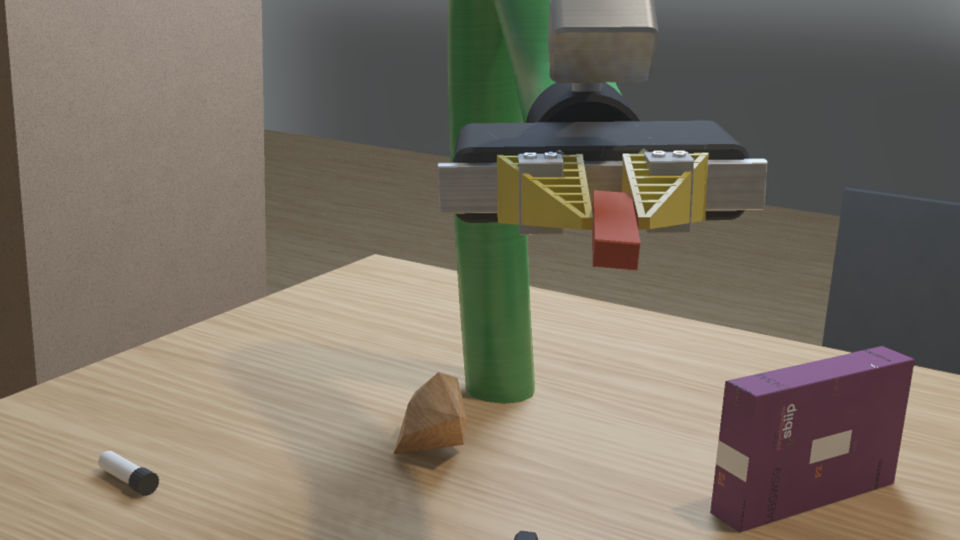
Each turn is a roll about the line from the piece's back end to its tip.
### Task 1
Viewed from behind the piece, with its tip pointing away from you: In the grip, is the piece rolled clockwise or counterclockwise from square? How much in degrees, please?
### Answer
counterclockwise, 4°
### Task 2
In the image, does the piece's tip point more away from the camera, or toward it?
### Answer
toward
